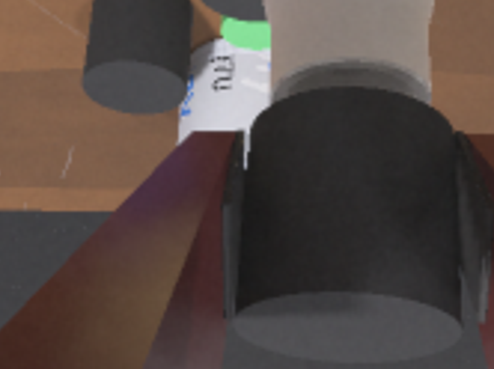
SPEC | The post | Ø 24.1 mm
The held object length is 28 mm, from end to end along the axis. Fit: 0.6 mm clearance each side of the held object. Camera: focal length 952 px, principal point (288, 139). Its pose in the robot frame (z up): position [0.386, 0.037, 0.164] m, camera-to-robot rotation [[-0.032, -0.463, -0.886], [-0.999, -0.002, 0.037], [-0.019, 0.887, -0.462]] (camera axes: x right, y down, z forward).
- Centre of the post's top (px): (349, 103)
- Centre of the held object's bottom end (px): (351, 139)
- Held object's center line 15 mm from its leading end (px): (349, 235)
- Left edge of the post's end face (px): (272, 104)
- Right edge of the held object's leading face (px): (454, 141)
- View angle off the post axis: 60°
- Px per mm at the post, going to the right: 6.7
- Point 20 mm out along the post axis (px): (351, 227)
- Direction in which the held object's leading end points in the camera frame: [0.05, -0.88, 0.48]
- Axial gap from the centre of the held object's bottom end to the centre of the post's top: 7.0 mm
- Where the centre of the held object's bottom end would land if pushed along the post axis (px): (350, 97)
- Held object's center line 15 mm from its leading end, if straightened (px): (352, 236)
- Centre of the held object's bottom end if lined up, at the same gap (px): (350, 144)
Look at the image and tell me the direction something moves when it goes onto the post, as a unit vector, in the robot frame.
[0.00, 0.00, -1.00]
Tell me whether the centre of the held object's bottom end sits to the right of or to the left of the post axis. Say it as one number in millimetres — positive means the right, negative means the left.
0.2
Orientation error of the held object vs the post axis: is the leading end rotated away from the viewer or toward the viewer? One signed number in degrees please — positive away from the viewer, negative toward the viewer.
1
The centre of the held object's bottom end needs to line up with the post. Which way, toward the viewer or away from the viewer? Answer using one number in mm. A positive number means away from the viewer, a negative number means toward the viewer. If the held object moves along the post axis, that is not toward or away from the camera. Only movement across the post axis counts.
1.5
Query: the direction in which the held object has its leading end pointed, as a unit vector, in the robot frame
[-0.02, -0.03, -1.00]
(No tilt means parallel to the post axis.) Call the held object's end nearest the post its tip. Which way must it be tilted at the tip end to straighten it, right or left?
left
